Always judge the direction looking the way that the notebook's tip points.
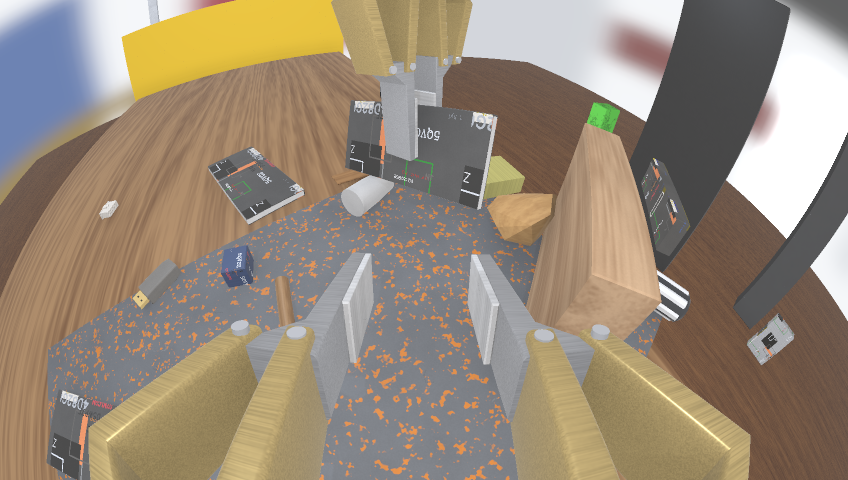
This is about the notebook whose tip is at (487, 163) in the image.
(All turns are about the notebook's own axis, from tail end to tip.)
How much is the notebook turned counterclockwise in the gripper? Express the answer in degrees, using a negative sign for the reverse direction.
18
